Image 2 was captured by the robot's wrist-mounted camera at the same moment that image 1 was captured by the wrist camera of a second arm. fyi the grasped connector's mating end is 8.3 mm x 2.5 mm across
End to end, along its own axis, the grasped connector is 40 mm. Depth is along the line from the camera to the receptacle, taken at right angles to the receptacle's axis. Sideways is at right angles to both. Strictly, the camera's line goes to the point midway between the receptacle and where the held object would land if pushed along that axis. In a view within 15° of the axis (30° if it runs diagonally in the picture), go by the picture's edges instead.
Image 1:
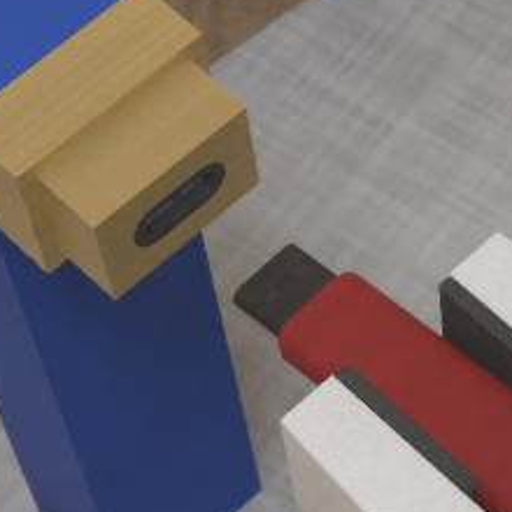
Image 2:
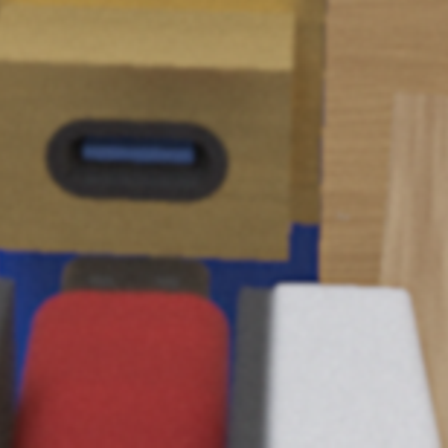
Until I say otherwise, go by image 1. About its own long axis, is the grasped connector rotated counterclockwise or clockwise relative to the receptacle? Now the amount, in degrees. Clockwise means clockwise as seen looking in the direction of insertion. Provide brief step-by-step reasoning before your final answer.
Across its tip, its midline runs from (232, 301) to (294, 245)
Matched to the receptacle, that would run from (232, 301) to (294, 245)
So it's rolled about 0°
So: 0°
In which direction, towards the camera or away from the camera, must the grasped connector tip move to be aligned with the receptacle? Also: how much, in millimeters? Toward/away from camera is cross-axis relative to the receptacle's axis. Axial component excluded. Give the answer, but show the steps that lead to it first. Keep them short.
Image 1: tip at (263, 273), receptacle at (179, 204)
Image 2: tip at (136, 275), receptacle at (136, 160)
Let g be the gap along the axis, d the offset away from image 1's camera, and s the offset downward in image 1
s ≈ -0.4 mm
In image 1 it looks 10.0 mm out along the axis: 0.88 g + 0.48 d = 10.0
In image 2 it looks 6.2 mm out along the axis: 0.48 g + 0.78 d + 0.4 s = 6.2
Solving: g = 10.4 mm, d = 1.7 mm
So: Towards, 1.7 mm
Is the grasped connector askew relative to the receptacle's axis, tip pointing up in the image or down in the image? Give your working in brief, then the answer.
Tip at (263, 273)
30 mm back along its center line: (497, 450)
If it were straight, that would be at (490, 473)
The difference has a component of 21.9 px up in the image
At about 11.29 px/mm, that's 21.9 / 11.29 = 1.9 mm
Its rear end leans asin(1.9 / 30) = 4° that way, so its tip points down in the image
So: Down
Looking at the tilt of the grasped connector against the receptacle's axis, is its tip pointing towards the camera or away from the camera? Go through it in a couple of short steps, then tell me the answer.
If it were straight, the grasped connector would be seen about 64° from end-on
It's seen about 60° from end-on
Its rear end leans 64 - 60 = 4° towards the camera, so its tip points away from the camera
So: Away
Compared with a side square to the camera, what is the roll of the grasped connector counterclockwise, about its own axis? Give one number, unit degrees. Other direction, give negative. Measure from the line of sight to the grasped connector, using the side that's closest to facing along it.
-21
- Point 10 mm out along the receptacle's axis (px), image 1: (251, 267)
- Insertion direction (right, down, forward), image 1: [-0.72, -0.60, 0.36]
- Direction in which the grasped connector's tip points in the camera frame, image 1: [-0.74, -0.53, 0.42]
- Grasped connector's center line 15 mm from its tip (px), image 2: (123, 413)
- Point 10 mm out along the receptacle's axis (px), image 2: (121, 246)
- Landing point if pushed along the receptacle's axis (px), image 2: (151, 183)
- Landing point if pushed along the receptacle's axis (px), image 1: (189, 207)
